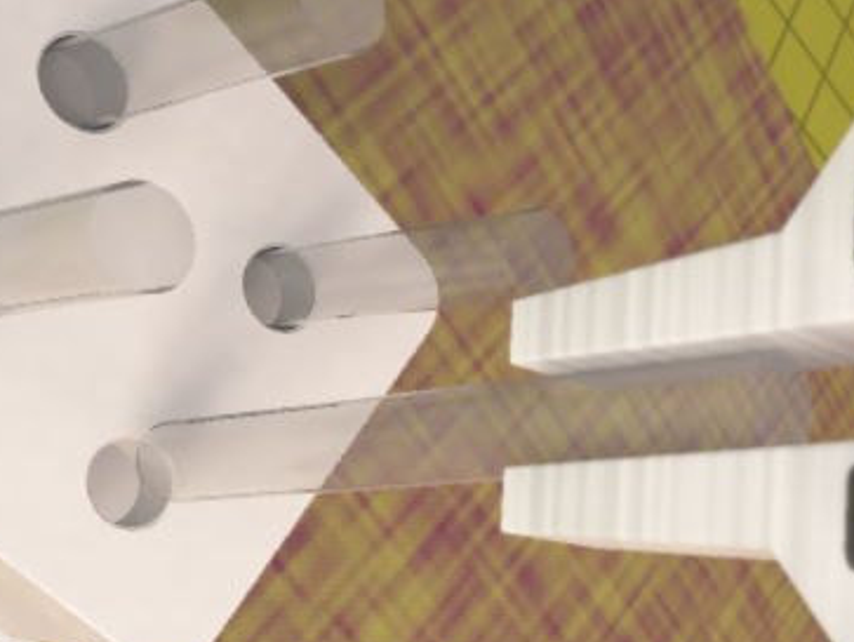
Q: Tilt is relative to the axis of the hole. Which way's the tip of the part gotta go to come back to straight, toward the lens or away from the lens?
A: Away

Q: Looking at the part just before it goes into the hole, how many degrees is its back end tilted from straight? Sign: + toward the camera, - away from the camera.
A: -4°

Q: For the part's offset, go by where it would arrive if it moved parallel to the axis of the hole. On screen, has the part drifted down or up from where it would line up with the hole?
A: Up

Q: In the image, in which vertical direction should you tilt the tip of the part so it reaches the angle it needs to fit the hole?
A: Up

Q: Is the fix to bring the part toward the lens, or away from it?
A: Toward the lens, 1.9 mm.

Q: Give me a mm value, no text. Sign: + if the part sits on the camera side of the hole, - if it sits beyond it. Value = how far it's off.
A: -1.9

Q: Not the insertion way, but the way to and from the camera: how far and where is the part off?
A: 1.9 mm too far from the camera
